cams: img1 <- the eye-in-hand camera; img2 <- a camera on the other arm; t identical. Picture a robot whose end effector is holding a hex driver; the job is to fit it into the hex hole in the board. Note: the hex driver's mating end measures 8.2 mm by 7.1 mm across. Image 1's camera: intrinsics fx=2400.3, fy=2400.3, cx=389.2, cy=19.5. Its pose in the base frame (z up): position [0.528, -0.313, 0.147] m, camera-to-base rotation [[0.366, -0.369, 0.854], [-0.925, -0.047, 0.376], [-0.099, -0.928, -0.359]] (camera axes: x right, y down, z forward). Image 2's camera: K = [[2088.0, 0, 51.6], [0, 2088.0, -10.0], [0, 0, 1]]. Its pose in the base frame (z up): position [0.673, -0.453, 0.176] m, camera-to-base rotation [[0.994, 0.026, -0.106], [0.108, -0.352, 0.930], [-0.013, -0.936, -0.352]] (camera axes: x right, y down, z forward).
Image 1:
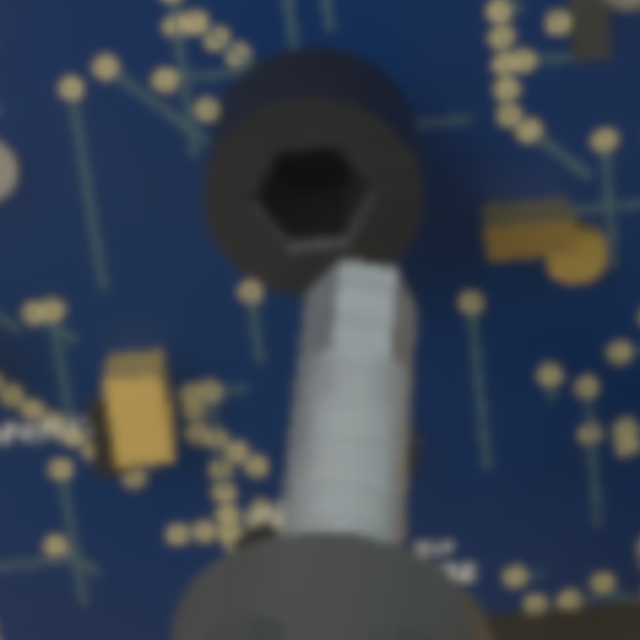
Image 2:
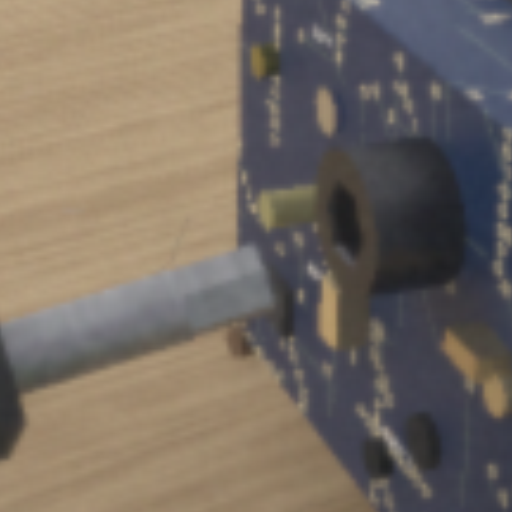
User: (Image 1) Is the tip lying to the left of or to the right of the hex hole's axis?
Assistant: right
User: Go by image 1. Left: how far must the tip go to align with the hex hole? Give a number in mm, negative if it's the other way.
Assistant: +3.8
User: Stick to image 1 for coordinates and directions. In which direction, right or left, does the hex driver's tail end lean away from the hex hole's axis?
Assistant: left
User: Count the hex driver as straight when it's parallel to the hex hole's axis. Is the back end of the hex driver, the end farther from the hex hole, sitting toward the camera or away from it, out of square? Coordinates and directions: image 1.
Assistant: Away from it
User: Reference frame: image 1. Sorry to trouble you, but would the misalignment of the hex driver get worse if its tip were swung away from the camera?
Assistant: No
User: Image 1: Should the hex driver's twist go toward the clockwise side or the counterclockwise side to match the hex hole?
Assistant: counterclockwise
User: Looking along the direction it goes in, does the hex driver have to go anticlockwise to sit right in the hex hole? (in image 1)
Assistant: Yes
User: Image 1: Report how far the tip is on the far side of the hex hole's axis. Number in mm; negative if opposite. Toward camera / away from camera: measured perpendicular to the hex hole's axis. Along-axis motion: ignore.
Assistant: +2.9
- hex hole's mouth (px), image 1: [312, 199]
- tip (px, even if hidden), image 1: [361, 296]
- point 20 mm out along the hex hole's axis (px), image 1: [309, 319]
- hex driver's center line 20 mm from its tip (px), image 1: [344, 491]
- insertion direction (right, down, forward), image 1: [-0.02, -0.36, 0.93]
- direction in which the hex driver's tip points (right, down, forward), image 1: [0.05, -0.57, 0.82]
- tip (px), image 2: [266, 277]
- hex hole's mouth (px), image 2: [344, 223]
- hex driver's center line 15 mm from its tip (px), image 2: [138, 318]
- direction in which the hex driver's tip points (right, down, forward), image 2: [0.95, -0.29, 0.09]
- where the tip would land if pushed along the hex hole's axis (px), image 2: [356, 263]
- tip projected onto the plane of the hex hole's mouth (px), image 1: [360, 232]
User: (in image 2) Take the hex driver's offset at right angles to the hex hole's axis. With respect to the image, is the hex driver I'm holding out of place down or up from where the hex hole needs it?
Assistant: down
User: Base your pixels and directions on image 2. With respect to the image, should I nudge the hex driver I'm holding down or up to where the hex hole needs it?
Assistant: up
